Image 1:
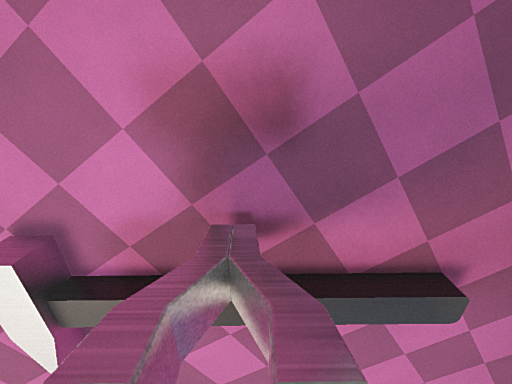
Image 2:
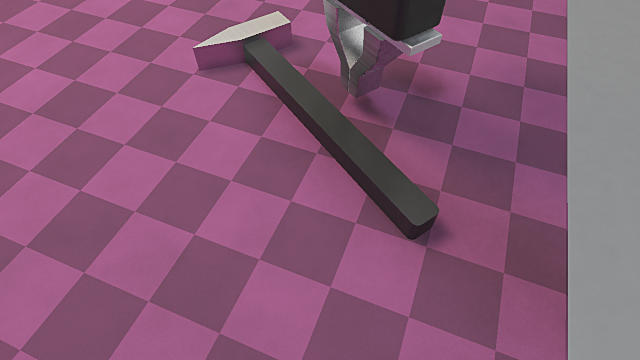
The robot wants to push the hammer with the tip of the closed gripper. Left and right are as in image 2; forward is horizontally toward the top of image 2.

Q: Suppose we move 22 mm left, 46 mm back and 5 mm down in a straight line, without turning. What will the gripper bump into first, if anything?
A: The hammer
